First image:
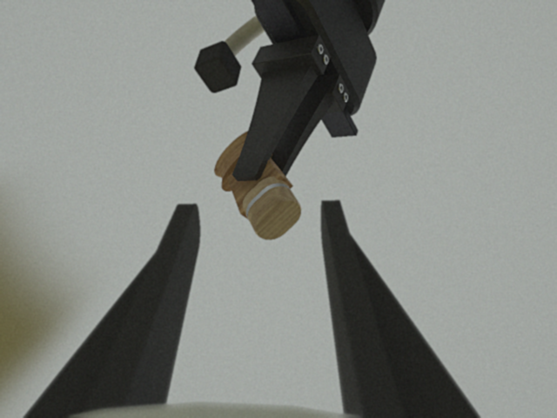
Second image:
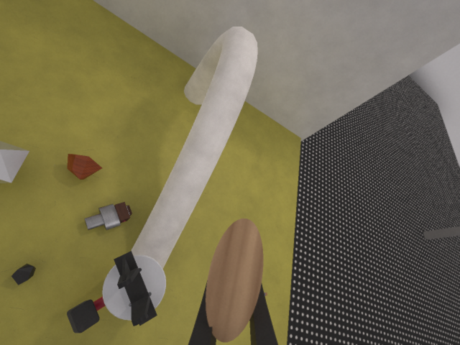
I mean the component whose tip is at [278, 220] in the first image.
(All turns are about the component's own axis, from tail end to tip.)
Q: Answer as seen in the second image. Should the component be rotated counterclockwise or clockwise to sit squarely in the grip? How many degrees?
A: 11° counterclockwise
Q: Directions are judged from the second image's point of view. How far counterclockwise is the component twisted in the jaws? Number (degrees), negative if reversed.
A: -11
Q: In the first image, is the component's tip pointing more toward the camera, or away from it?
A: Toward
